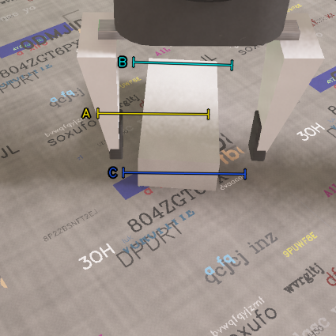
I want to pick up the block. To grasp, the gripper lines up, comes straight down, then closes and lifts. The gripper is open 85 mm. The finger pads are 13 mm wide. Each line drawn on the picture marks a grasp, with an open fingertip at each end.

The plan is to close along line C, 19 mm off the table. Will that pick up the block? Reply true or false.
true
